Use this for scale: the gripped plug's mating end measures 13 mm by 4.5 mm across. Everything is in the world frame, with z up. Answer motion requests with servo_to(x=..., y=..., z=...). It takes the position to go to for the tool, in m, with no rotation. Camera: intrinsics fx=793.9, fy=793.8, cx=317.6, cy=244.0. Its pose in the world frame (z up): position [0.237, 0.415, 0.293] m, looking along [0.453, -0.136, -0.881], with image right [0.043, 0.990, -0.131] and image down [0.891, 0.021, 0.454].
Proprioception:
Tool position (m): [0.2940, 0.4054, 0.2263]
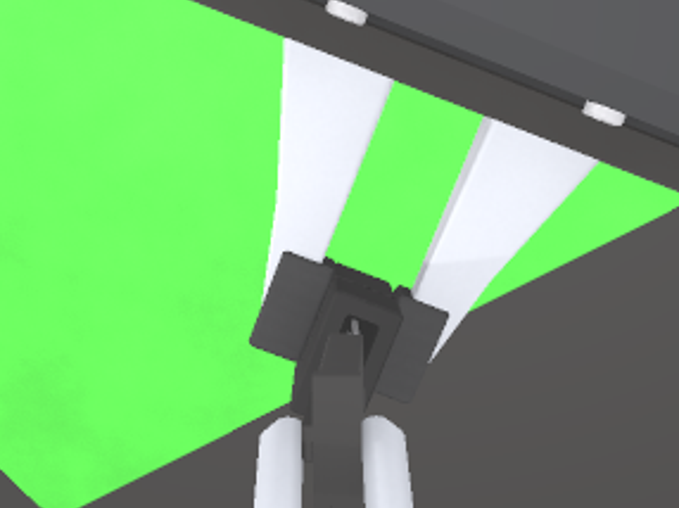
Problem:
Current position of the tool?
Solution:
[0.2940, 0.4054, 0.2263]
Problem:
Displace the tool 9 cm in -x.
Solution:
servo_to(x=0.2040, y=0.4054, z=0.2263)
